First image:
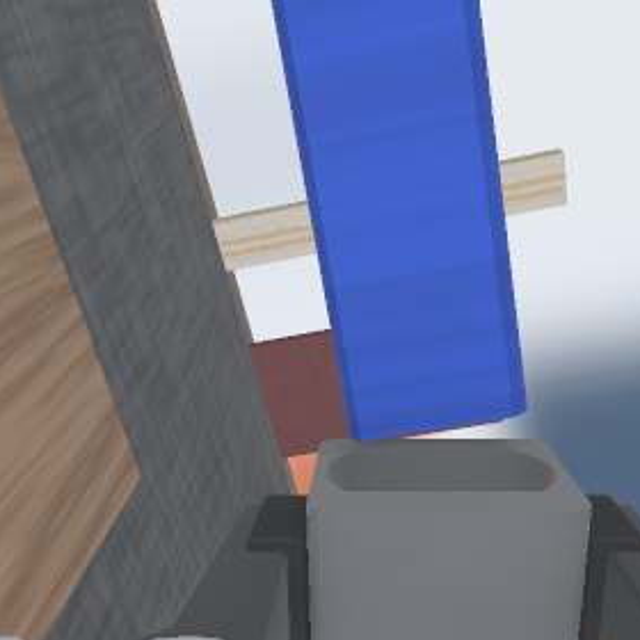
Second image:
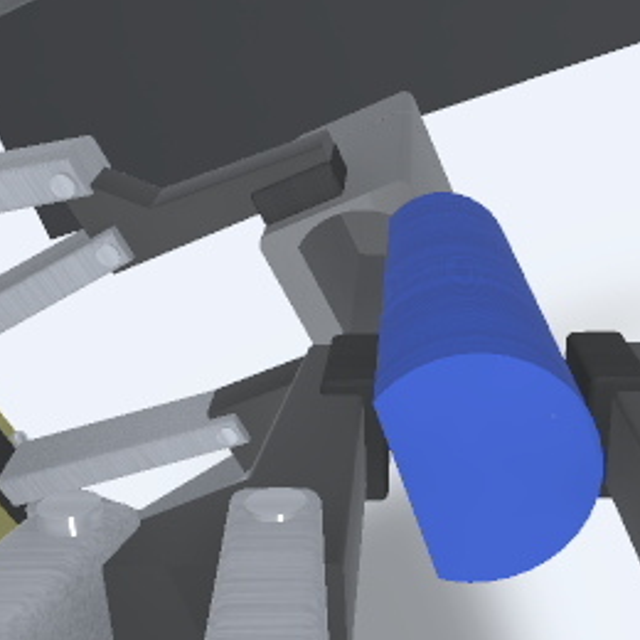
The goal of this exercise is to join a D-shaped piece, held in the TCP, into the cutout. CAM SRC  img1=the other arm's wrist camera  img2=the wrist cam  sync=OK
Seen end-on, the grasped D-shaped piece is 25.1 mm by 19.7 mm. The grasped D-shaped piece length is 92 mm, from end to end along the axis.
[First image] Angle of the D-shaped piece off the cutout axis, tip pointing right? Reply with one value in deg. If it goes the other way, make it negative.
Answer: 10
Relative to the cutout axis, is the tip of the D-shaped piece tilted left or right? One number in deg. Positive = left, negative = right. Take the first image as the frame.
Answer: -10
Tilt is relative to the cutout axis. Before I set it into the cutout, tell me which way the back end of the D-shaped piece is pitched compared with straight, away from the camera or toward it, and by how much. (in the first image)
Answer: Away from the camera by 4°
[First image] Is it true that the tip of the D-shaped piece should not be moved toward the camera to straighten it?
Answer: Yes
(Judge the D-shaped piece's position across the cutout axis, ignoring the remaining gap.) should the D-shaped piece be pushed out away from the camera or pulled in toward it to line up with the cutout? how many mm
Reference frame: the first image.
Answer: pulled in toward the camera, 16 mm
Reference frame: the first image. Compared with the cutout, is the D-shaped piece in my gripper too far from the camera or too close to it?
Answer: It's too far from the camera.
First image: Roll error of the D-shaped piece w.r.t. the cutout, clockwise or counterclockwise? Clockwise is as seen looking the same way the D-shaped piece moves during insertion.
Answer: Clockwise
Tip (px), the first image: [437, 421]
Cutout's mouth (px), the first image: [440, 470]
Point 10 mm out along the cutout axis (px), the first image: [442, 389]
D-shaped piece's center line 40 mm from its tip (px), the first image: [391, 108]
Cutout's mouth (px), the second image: [365, 280]
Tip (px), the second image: [442, 259]
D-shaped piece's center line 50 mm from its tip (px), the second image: [455, 341]
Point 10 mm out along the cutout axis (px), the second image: [362, 303]
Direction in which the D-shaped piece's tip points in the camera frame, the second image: [-0.02, -0.39, 0.92]
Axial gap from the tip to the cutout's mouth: 3 mm
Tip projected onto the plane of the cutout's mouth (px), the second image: [442, 253]
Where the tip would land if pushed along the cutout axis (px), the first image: [437, 438]
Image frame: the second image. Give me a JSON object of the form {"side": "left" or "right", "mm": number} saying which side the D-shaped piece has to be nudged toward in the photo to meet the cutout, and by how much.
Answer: {"side": "left", "mm": 15}
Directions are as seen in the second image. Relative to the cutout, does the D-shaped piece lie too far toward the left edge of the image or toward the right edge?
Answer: It lies too far toward the right edge.
